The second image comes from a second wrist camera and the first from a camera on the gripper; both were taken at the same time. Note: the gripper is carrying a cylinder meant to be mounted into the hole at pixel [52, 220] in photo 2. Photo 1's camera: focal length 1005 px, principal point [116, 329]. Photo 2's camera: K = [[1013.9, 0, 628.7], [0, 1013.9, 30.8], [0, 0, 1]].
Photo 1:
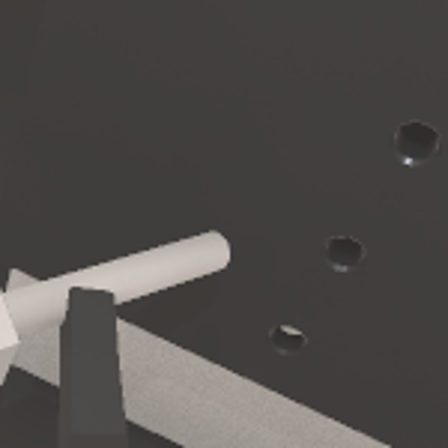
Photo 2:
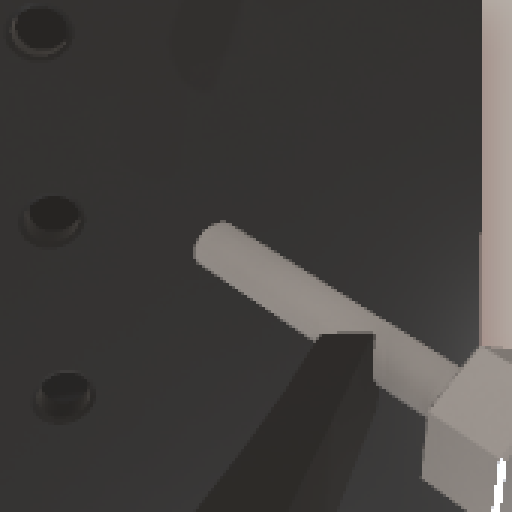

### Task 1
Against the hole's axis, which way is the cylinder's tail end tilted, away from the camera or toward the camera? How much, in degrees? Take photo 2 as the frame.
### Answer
8° away
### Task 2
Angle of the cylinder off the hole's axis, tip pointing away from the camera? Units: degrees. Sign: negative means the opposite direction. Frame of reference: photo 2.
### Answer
-8
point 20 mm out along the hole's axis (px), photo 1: [316, 335]
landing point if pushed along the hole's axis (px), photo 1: [240, 201]
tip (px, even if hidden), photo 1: [218, 249]
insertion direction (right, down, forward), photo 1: [0.36, -0.70, 0.62]
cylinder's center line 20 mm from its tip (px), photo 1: [132, 276]
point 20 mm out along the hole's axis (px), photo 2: [36, 273]
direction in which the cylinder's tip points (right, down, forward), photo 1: [0.73, -0.26, 0.64]
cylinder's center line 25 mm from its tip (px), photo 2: [332, 320]
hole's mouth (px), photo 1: [343, 254]
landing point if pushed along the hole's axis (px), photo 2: [207, 211]
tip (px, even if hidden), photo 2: [211, 241]
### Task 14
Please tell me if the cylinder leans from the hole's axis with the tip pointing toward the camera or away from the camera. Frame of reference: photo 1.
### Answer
away
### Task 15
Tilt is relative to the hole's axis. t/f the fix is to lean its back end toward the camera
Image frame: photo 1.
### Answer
false
